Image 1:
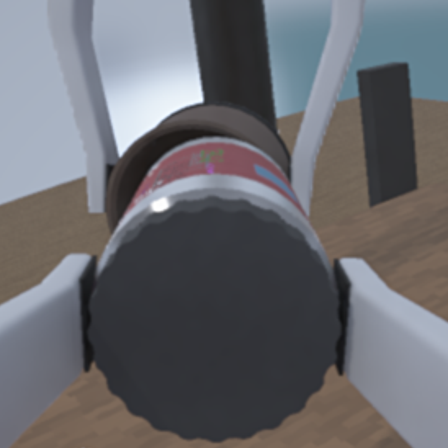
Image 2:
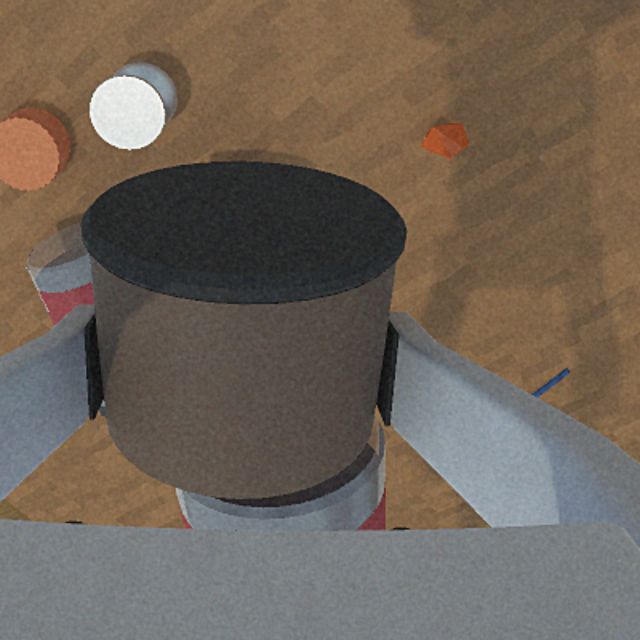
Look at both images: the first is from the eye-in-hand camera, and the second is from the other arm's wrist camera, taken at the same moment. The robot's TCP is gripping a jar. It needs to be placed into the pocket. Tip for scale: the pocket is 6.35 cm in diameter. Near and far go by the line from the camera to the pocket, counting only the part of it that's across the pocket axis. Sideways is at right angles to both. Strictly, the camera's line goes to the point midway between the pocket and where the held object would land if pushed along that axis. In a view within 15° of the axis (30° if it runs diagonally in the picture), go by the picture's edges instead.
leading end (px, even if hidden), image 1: (216, 216)
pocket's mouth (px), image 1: (194, 210)
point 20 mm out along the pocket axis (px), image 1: (184, 224)
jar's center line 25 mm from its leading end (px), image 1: (215, 233)
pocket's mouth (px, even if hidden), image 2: (240, 405)
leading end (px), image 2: (276, 437)
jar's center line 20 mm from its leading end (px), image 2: (282, 491)
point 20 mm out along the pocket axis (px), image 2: (238, 462)
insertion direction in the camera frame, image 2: [0.03, -0.85, -0.53]
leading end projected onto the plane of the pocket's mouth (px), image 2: (277, 407)
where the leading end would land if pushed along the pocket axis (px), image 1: (219, 210)
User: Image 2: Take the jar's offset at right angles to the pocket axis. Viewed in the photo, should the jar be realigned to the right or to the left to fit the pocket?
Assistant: Left
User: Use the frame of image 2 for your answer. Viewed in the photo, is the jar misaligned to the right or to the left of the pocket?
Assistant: Right
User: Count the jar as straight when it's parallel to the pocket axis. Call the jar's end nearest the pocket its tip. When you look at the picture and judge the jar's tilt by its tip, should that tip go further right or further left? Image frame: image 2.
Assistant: The tip should go further right.
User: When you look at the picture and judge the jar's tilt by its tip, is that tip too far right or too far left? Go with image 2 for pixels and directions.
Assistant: The tip is too far left.
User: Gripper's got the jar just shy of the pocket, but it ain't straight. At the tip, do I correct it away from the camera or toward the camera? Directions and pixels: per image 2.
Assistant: Toward
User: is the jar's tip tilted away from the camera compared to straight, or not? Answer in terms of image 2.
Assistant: yes
